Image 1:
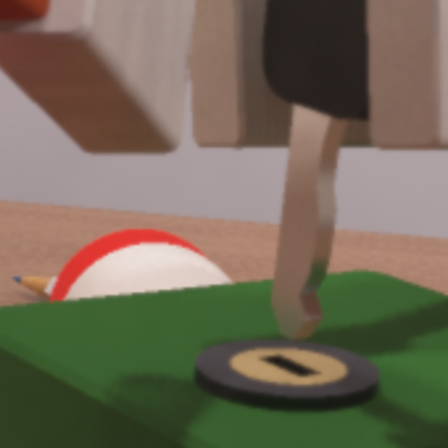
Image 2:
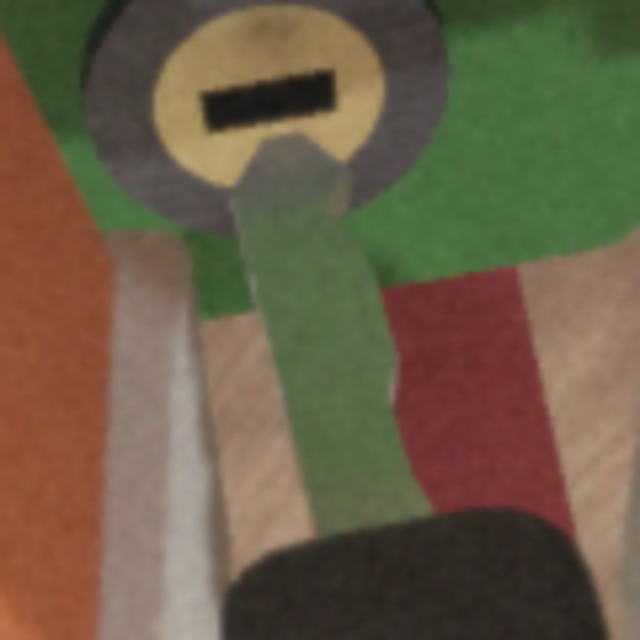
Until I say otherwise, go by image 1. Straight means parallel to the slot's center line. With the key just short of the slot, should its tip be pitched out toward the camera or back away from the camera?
Out toward the camera
